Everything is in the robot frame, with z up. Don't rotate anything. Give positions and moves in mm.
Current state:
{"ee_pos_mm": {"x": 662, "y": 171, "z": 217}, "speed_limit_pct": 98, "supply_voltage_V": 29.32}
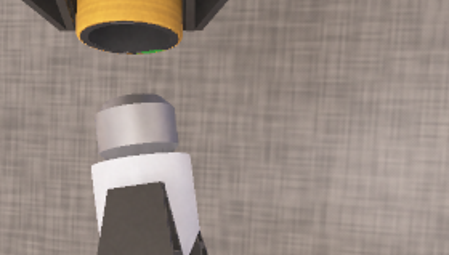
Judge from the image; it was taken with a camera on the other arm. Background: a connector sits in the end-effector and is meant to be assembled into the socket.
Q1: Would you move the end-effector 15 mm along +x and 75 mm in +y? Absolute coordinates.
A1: {"x": 677, "y": 246, "z": 217}
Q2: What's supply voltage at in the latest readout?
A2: 29.32 V
